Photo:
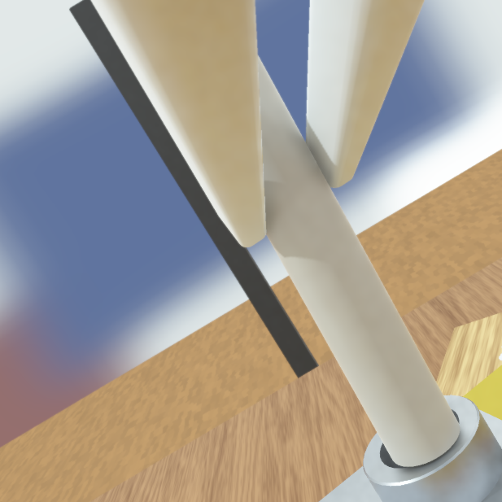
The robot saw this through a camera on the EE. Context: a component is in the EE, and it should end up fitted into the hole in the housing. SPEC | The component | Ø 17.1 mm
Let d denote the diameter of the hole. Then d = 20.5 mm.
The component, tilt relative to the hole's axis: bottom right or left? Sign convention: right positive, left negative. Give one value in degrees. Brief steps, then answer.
Bottom at (425, 440)
50 mm back along its center line: (319, 249)
If it were straight, that would be at (312, 253)
The difference has a component of 8.4 px right
At about 4.59 px/mm, that's 8.4 / 4.59 = 1.8 mm
Its back end leans asin(1.8 / 50) = 2° that way, so its bottom points left
Answer: -2
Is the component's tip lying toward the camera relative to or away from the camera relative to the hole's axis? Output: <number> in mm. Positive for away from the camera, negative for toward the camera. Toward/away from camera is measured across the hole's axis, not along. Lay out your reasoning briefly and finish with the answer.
Bottom at (425, 440), hole at (418, 436)
Gap along the axis ≈ 0.5 mm
Pushed straight in, it lands at (426, 442)
Its miss has a component of 8.9 px toward the camera
Scale that way ≈ 2.32 px/mm
Offset = 8.9 / 2.32 = 3.8 mm
Answer: -3.8
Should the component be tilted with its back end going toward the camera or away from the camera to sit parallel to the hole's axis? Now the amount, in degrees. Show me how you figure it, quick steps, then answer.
If it were straight, the component would be seen about 61° from end-on
It's seen about 61° from end-on
Its back end leans 61 - 61 = 0°
Answer: 0°
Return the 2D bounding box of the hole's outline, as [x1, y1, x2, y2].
[380, 407, 459, 468]
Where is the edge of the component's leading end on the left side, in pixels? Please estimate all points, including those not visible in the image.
(392, 459)
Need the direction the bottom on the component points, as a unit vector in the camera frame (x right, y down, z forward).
[0.48, 0.87, 0.10]
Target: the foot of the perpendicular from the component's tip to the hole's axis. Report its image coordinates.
(417, 434)
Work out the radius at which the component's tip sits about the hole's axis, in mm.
3.9
